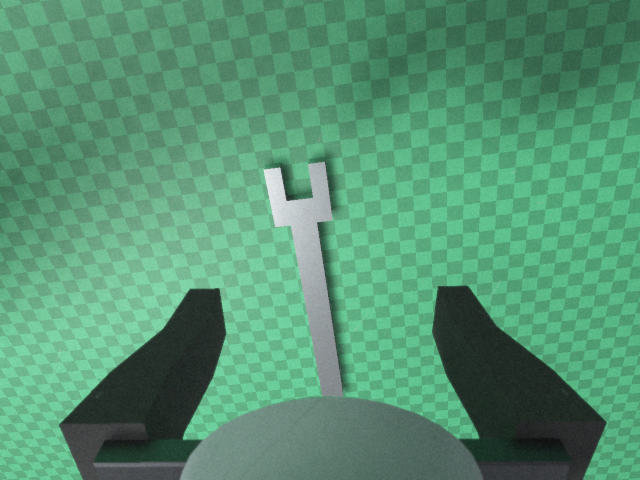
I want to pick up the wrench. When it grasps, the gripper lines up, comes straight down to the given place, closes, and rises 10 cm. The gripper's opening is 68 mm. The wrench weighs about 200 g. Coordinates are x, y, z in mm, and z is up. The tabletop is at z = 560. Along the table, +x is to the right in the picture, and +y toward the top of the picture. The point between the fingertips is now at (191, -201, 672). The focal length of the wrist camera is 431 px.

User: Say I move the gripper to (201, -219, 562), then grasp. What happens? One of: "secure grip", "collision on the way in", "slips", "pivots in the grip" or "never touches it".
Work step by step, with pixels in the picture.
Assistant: Open fingertips: (283, 217) and (403, 216)
Their height above the table: 2 mm
Way in: a finger hits the wrench at (281, 207).
Answer: collision on the way in

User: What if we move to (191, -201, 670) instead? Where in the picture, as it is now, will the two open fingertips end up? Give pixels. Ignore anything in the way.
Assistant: (224, 308) and (433, 306)

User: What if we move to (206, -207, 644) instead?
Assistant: (277, 279) and (455, 277)
